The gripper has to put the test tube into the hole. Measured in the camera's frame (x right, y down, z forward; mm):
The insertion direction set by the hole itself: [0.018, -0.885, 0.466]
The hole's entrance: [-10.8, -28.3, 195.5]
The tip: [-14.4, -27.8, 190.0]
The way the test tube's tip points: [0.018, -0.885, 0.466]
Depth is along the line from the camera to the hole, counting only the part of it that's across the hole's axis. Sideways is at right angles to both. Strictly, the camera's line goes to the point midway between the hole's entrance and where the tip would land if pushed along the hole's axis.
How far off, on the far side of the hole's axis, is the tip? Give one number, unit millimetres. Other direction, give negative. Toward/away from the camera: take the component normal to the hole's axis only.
-4.2

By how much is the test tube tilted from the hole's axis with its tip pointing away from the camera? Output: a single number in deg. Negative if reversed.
0

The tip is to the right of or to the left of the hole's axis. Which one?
Left
